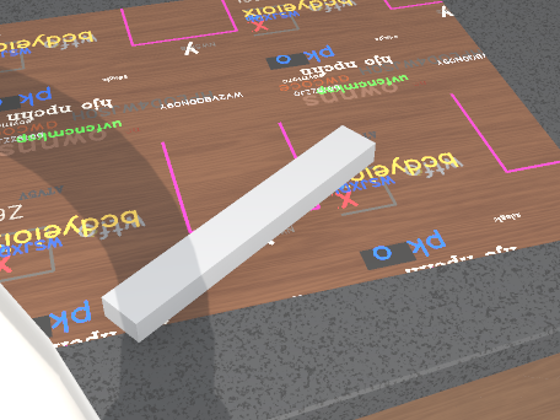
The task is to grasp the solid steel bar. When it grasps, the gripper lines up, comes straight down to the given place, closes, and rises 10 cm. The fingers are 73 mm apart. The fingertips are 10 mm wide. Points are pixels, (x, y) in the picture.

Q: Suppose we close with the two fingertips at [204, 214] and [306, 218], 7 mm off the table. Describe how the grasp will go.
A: It slips out of the fingers as they lift.
